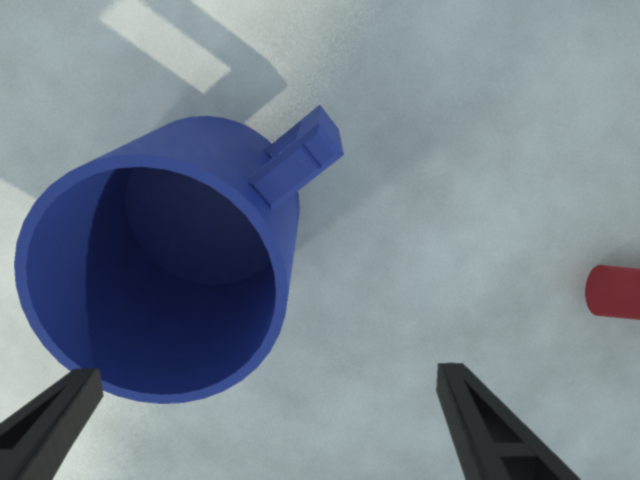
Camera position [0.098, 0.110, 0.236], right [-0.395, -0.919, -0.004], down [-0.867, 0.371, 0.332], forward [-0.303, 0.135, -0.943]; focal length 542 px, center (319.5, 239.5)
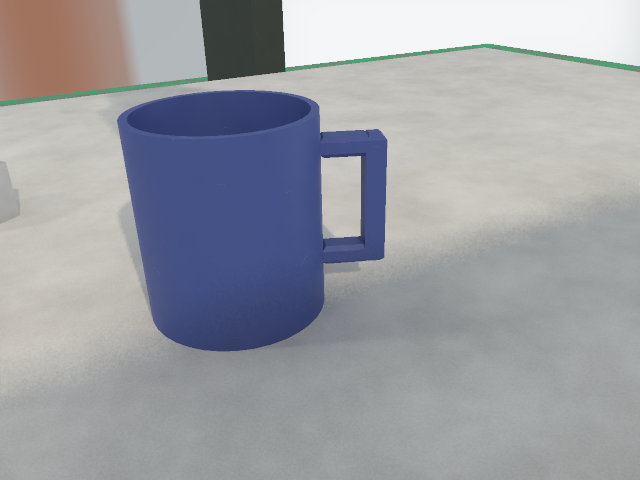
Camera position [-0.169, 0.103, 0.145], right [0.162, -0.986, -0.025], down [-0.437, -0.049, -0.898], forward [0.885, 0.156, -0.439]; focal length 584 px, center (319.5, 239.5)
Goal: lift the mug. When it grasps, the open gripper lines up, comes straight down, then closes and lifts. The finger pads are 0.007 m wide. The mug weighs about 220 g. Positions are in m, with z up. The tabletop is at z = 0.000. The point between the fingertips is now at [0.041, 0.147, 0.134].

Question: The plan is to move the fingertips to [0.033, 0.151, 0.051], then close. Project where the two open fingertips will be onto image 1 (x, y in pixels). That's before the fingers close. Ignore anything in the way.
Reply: [190, 271] and [388, 268]

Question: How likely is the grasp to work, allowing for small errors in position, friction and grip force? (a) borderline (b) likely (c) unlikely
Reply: b
